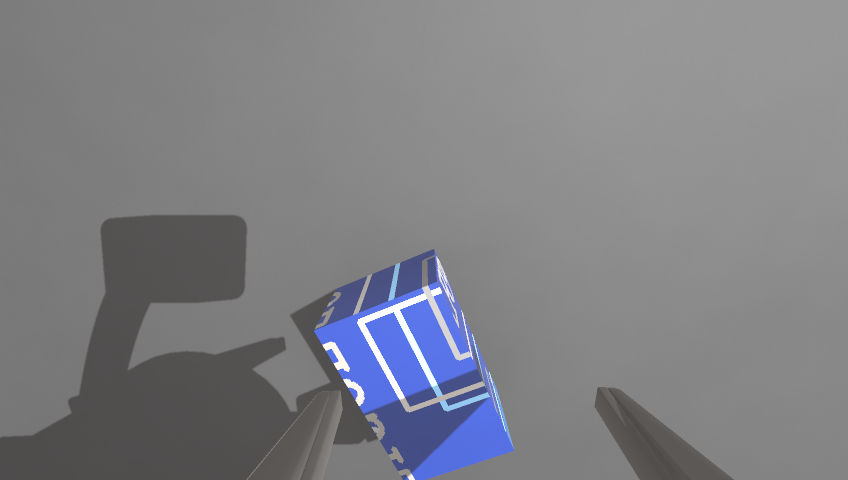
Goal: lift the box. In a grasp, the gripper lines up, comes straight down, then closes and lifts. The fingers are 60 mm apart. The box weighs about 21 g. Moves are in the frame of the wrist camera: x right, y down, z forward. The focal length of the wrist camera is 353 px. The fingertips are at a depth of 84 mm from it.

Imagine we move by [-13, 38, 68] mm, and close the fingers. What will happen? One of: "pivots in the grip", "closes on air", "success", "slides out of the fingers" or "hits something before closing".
slides out of the fingers

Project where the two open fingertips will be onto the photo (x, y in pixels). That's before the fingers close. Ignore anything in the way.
[348, 415] and [487, 414]

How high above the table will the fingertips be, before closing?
2 mm

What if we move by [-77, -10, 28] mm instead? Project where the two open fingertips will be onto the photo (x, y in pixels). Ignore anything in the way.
[120, 326] and [309, 324]

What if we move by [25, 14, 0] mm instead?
[448, 459] and [701, 456]

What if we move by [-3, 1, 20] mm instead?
[347, 371] and [552, 368]

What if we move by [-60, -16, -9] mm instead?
[51, 343] and [333, 339]

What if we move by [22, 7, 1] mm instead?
[433, 426] and [683, 423]

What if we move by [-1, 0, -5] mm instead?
[330, 408] and [598, 405]
